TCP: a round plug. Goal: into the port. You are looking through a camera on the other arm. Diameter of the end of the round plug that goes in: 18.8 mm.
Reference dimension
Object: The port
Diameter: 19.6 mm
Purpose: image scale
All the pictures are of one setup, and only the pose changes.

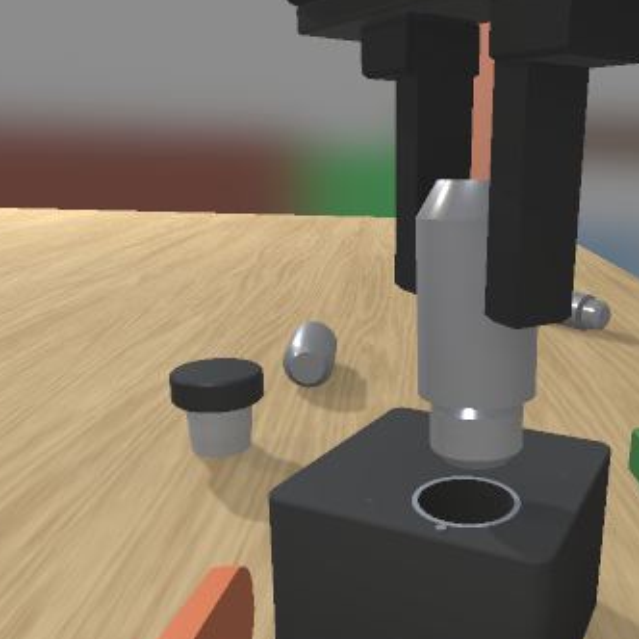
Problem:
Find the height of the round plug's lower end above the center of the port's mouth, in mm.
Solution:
7.3 mm

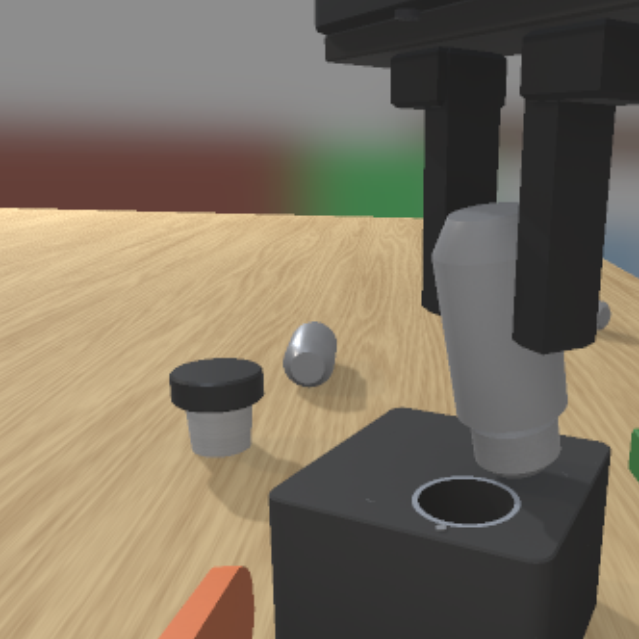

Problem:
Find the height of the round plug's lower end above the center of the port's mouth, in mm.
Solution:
2.6 mm

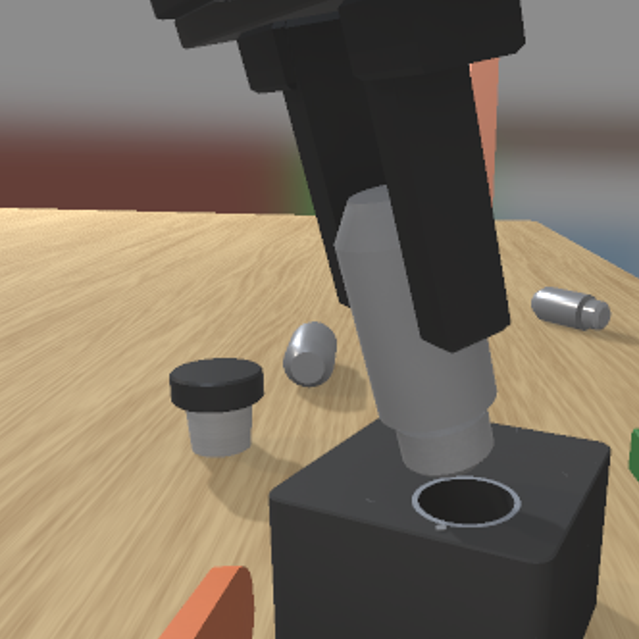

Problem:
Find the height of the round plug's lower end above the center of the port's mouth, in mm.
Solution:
7.1 mm

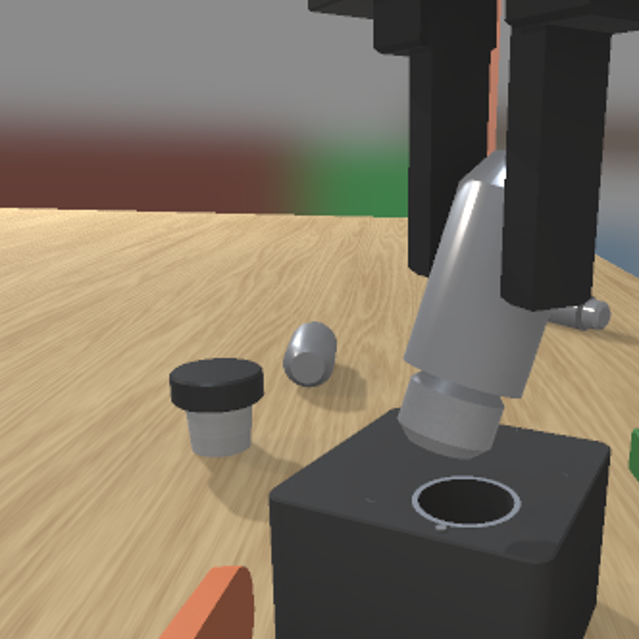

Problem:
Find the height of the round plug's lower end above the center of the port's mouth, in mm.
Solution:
13.3 mm

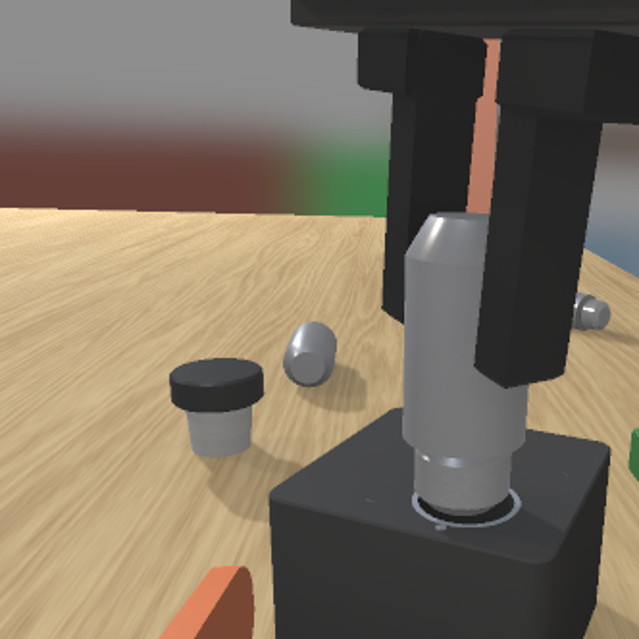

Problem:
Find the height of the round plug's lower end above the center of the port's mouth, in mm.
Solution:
1.3 mm

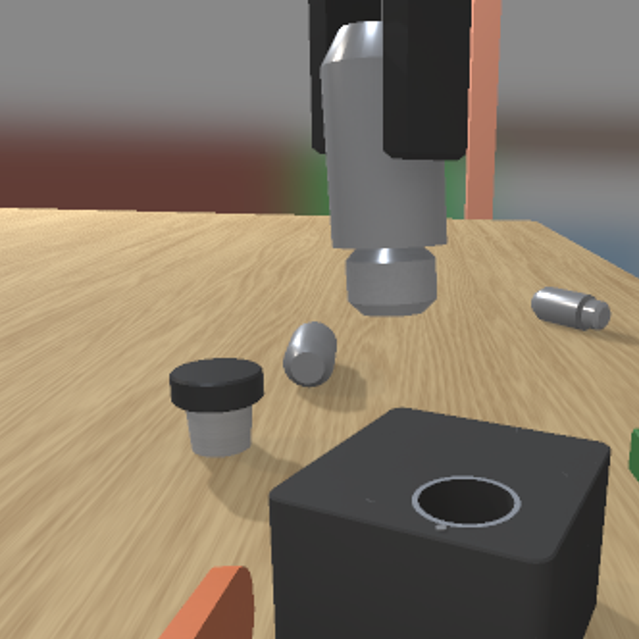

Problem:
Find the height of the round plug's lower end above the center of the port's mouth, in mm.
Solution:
34.6 mm

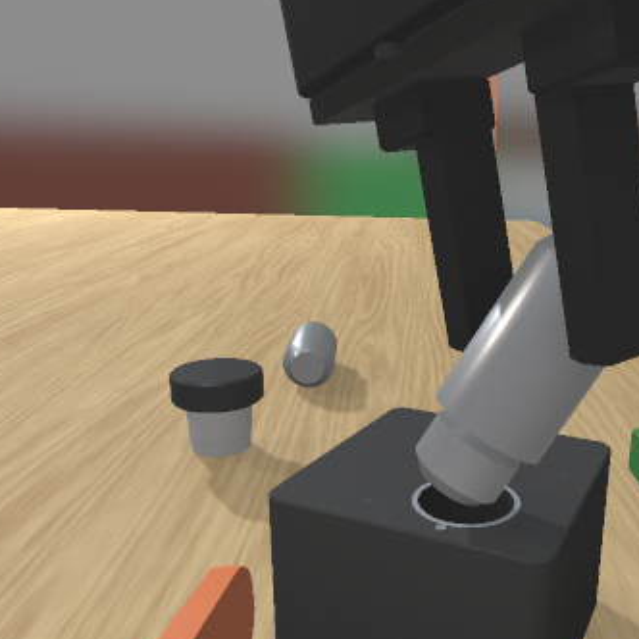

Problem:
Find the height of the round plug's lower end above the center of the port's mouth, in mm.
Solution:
4.8 mm

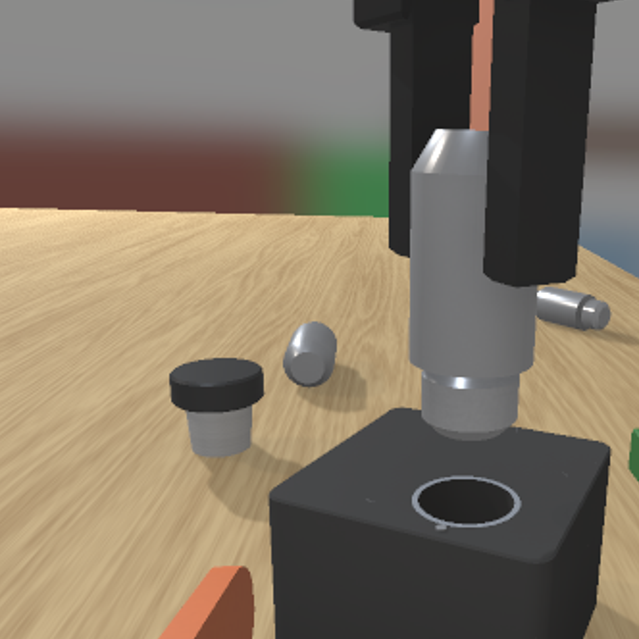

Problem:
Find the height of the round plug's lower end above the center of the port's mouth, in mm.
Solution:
15.7 mm
